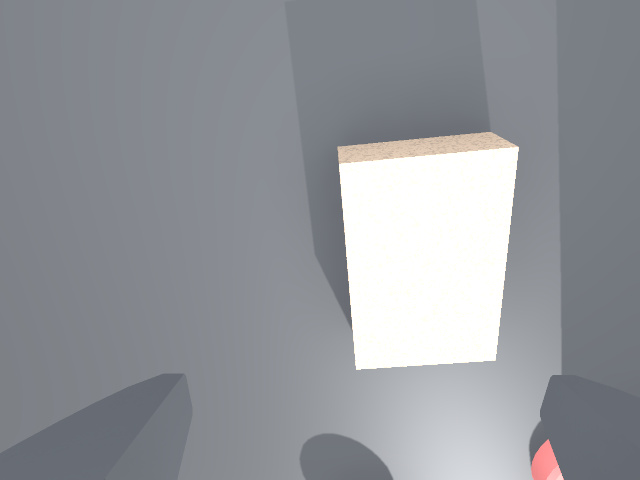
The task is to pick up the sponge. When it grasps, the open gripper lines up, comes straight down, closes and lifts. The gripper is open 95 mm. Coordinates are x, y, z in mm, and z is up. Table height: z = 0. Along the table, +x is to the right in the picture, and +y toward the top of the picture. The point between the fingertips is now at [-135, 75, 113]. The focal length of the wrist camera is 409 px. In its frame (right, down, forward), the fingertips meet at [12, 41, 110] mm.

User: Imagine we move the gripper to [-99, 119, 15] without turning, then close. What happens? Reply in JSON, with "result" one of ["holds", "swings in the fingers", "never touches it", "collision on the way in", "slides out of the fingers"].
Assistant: {"result": "holds"}

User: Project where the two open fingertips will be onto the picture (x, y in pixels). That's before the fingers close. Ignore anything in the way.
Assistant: [325, 148] and [544, 146]

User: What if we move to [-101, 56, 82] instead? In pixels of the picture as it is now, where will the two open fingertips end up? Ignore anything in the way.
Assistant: [316, 366] and [585, 367]

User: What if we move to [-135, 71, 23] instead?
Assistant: [248, 253] and [451, 252]

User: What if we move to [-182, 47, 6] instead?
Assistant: [170, 278] and [347, 278]

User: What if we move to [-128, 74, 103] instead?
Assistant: [223, 371] and [551, 372]

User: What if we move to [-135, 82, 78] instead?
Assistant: [216, 299] and [498, 299]

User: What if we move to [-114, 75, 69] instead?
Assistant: [281, 301] and [544, 301]

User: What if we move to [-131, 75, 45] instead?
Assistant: [246, 268] and [475, 268]
